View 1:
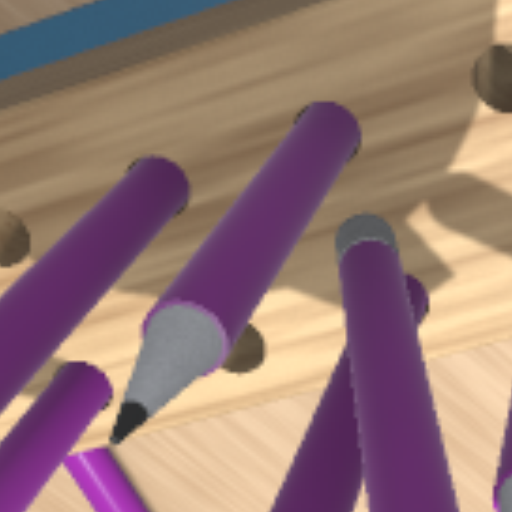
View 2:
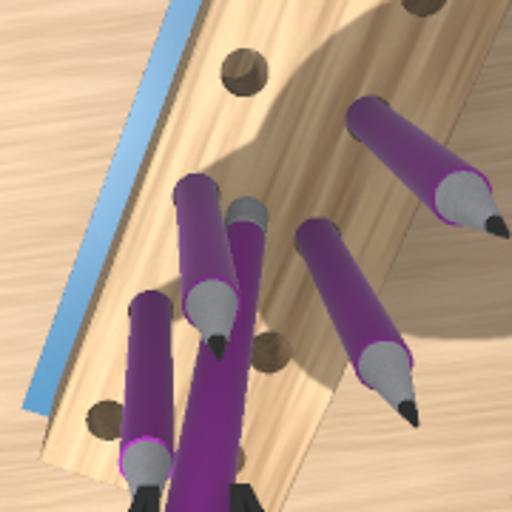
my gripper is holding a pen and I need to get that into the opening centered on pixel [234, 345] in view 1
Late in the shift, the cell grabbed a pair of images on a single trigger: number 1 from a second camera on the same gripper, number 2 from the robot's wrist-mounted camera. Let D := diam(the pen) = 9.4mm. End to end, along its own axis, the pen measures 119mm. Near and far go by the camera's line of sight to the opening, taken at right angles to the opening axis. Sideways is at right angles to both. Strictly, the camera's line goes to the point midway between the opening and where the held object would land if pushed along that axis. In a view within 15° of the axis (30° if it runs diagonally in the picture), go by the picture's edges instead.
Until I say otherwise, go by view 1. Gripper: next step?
Swing the pen's tail end 13° to the left and 9° further from the camera, pivoting on its leading end. Move the pen 9.7 mm to the left and 29.8 mm further from the camera. Then push it straight in.
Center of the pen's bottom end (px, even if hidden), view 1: [364, 239]
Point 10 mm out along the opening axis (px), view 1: [216, 375]
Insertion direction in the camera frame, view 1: [0.09, -0.46, 0.88]
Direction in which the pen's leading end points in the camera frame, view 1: [-0.18, -0.44, 0.88]
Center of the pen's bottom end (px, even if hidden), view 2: [247, 213]
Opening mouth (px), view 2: [244, 72]
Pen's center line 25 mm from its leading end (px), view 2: [238, 271]
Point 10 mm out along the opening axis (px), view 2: [248, 78]
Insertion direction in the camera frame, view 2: [-0.01, -0.25, 0.97]
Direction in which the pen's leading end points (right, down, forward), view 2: [0.15, -0.45, 0.88]
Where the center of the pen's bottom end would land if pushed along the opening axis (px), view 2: [247, 212]
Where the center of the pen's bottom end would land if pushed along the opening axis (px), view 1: [366, 236]
